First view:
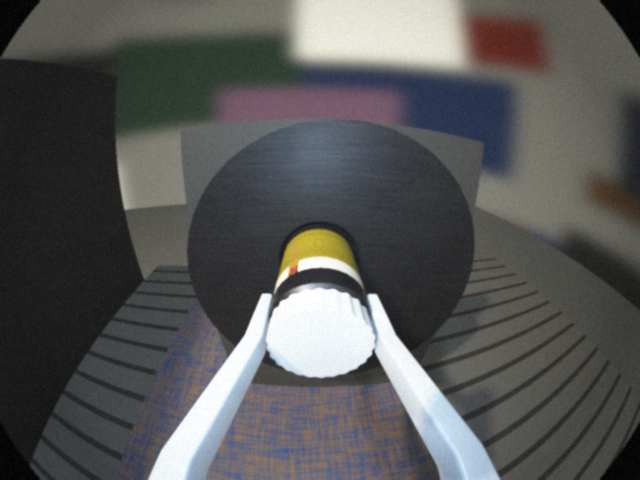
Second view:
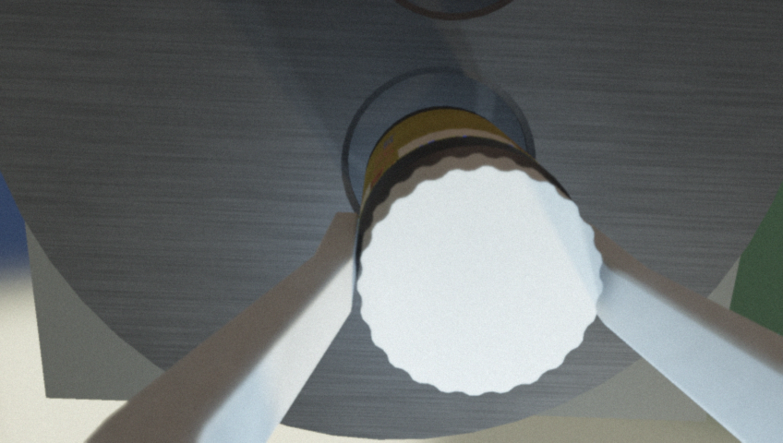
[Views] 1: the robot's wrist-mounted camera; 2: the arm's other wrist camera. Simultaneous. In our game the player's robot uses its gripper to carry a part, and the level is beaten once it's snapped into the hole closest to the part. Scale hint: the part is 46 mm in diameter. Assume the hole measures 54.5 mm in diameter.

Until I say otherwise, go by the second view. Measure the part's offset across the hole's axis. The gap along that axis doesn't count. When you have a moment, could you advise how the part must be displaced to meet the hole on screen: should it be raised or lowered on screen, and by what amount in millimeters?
Raised, 4.8 mm
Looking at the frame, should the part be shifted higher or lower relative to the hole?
Higher
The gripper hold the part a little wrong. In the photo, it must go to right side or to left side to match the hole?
Left side
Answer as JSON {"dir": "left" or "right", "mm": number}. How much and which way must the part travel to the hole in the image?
{"dir": "left", "mm": 0.8}
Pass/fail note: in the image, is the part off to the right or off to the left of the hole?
Off to the right
